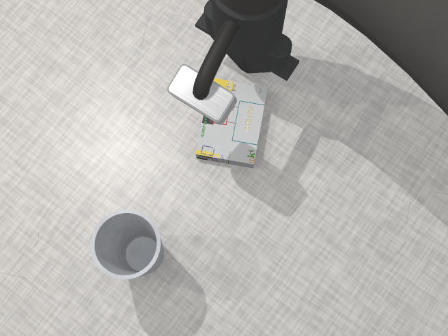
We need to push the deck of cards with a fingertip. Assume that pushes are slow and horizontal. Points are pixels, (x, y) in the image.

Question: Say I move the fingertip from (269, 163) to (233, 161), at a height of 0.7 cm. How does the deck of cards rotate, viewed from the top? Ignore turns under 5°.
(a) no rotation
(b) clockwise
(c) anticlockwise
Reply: b
